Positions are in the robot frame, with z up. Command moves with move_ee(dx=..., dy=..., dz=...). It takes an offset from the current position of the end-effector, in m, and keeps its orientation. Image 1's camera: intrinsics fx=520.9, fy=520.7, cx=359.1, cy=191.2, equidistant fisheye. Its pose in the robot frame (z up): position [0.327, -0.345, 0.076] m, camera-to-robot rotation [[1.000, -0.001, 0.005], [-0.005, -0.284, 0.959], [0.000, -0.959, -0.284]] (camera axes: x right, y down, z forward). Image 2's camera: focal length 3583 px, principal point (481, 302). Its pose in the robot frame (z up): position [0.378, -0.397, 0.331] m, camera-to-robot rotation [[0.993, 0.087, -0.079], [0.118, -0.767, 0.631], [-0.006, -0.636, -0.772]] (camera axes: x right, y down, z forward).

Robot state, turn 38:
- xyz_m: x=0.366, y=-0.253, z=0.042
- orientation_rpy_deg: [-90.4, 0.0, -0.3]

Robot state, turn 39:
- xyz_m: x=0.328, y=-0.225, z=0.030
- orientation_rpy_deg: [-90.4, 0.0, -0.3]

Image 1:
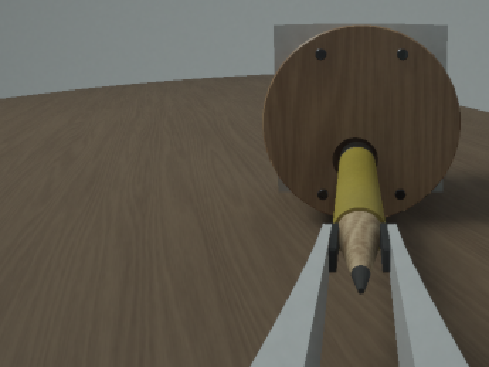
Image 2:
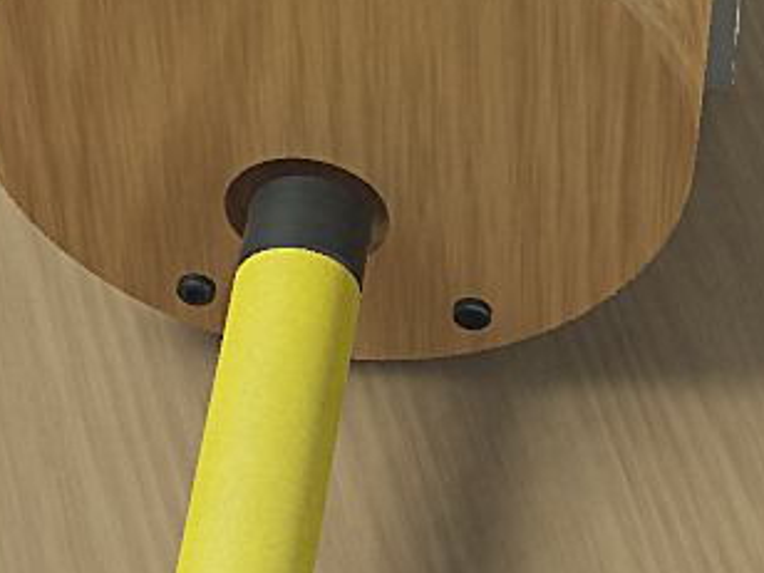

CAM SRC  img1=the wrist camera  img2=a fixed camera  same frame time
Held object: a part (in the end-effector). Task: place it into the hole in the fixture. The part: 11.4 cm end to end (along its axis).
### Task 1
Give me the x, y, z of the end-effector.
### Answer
x=0.328, y=-0.225, z=0.030
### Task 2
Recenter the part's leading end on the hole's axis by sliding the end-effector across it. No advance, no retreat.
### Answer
move_ee(dx=-0.001, dy=0.000, dz=-0.001)
